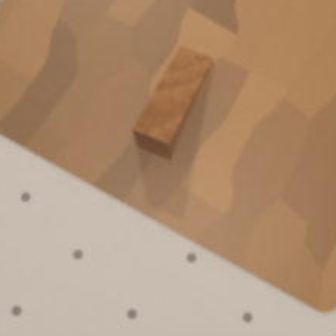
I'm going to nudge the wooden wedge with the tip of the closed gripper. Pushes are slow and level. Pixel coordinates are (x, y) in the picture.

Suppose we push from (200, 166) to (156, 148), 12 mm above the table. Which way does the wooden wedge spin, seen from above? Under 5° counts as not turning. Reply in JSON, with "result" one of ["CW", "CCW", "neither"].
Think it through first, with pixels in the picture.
In the picture, it goes mostly left.
The center of mass is at (168, 111).
The push's line passes below the center of mass.
Pushing left, below the center of mass, turns it clockwise.
Answer: {"result": "CW"}
